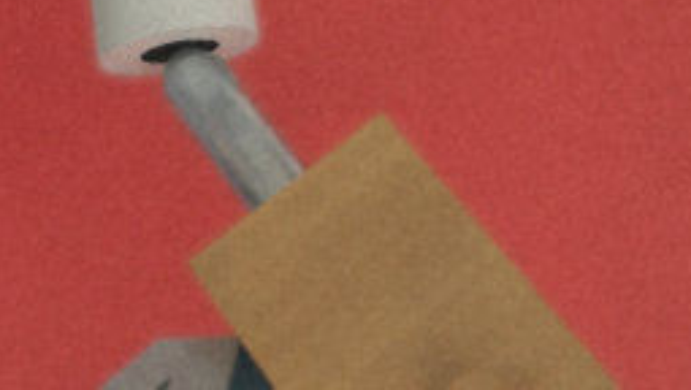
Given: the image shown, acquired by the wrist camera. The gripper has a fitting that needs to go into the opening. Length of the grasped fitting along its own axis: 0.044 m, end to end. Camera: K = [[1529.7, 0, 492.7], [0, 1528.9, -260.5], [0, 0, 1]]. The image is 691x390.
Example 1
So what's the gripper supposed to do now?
Swing the fitting's rear end 24° left and 23° away from the camera, pivoting on its leading end. Then guide it straight in.
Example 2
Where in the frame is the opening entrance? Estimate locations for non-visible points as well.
[180, 51]
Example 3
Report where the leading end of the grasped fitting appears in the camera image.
[181, 64]
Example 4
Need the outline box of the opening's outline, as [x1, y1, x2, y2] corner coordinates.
[140, 38, 219, 63]
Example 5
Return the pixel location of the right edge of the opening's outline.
[219, 44]
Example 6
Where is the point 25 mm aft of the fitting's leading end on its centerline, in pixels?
[420, 375]
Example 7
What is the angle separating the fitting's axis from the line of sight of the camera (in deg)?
55°
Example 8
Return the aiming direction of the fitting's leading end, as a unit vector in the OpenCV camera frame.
[-0.62, -0.53, 0.58]
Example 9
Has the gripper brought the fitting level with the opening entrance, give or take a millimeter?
Yes
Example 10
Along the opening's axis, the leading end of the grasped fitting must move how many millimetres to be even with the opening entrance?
0.9 mm
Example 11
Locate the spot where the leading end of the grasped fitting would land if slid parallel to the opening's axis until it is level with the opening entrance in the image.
[179, 50]
